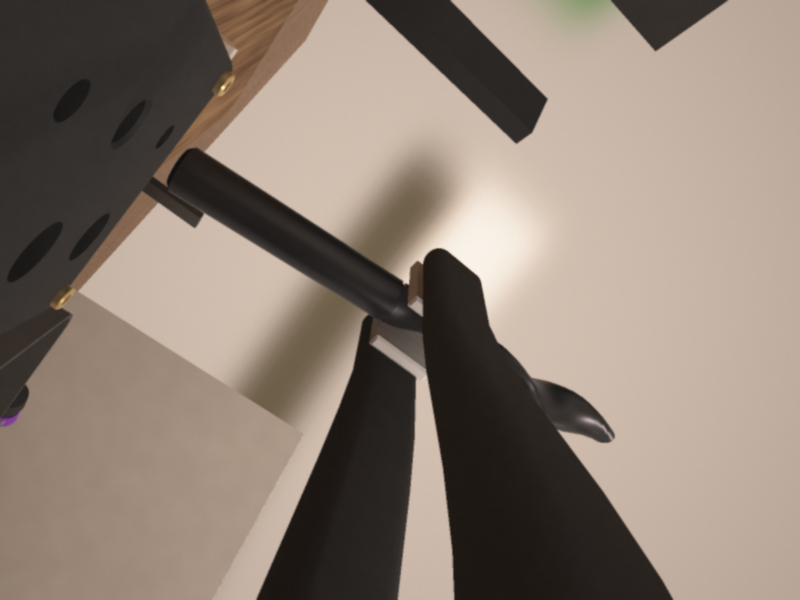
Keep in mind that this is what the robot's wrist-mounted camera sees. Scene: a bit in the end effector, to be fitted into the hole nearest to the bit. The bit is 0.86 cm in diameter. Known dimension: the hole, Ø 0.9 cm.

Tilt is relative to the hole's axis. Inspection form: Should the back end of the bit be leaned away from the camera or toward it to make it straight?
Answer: The back end should be leaned 2.3° away from the camera.
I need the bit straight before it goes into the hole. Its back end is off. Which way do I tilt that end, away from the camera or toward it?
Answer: Away from the camera.
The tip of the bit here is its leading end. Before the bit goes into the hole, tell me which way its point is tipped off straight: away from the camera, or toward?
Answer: Away
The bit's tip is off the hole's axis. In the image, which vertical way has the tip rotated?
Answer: Down
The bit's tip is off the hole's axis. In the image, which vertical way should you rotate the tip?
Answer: Up
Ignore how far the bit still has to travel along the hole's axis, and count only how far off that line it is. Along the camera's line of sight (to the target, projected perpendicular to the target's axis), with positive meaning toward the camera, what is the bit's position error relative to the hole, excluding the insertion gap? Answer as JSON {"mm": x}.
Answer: {"mm": 2}
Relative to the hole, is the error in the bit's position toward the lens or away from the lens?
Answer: Toward the lens
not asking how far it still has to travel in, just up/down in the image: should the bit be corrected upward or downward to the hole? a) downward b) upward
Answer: b
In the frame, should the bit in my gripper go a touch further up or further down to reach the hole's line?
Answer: up
